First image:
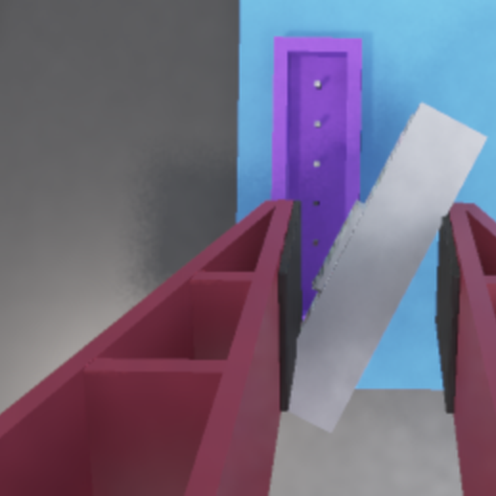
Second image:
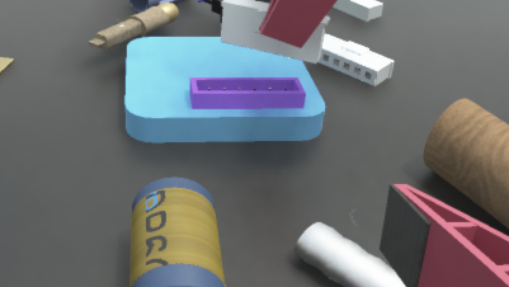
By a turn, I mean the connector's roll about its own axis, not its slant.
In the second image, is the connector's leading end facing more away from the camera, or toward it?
away
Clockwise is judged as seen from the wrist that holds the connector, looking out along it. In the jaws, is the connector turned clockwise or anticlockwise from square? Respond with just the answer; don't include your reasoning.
clockwise
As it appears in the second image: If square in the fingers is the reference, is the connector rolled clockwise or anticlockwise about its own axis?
clockwise
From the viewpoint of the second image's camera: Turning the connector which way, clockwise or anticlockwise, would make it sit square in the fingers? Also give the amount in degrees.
27 degrees anticlockwise
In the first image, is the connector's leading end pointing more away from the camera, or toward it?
away
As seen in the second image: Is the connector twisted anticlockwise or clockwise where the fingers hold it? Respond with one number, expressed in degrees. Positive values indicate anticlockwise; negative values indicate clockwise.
-27
